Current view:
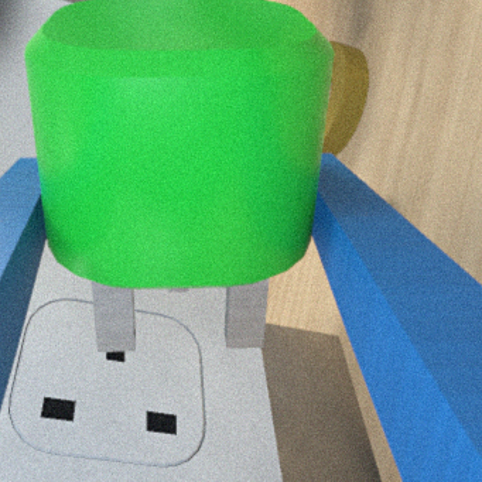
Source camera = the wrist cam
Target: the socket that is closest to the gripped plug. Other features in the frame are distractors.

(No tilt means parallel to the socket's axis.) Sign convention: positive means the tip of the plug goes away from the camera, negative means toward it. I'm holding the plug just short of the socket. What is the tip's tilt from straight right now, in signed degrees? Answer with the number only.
-5
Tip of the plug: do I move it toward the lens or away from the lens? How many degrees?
Away from the lens, 5°
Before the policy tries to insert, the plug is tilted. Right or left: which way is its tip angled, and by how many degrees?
Right, 20 degrees
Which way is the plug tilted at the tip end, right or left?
Right
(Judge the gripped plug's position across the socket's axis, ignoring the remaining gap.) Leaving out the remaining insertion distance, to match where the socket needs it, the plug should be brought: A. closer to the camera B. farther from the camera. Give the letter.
B
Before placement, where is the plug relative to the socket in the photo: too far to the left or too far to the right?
It's too far to the right.
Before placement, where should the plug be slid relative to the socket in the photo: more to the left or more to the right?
It should be slid more to the left.
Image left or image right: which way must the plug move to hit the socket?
Image left
